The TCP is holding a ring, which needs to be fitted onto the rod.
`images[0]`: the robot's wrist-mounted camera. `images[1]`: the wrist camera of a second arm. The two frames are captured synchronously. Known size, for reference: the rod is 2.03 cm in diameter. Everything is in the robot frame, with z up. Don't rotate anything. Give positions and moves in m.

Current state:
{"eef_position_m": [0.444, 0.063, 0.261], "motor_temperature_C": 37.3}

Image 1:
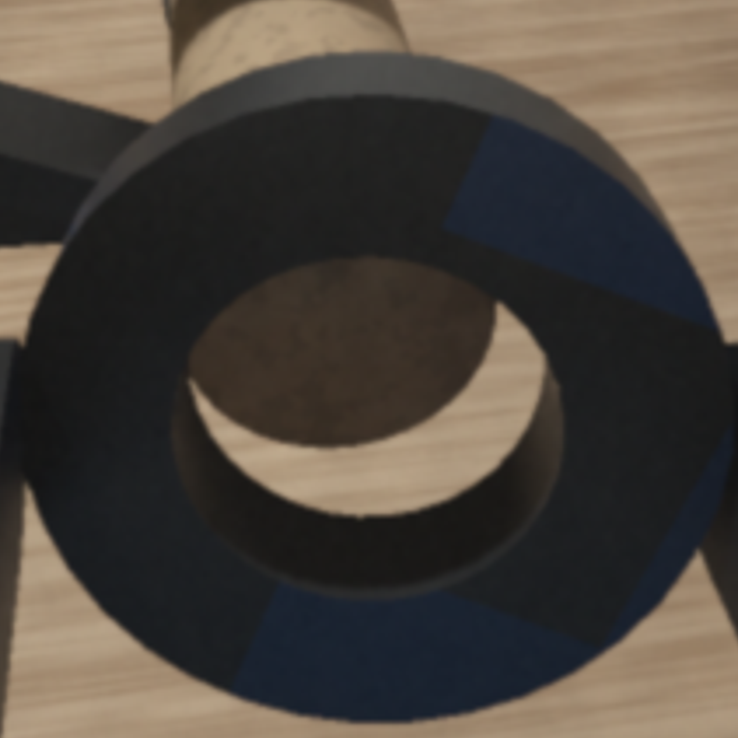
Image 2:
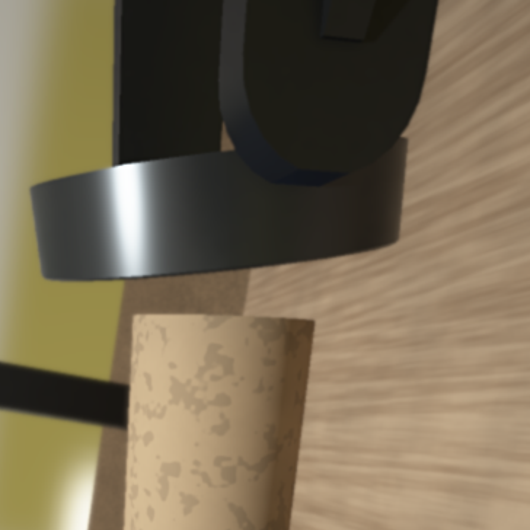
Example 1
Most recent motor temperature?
37.3 C

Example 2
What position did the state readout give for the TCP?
[0.444, 0.063, 0.261]
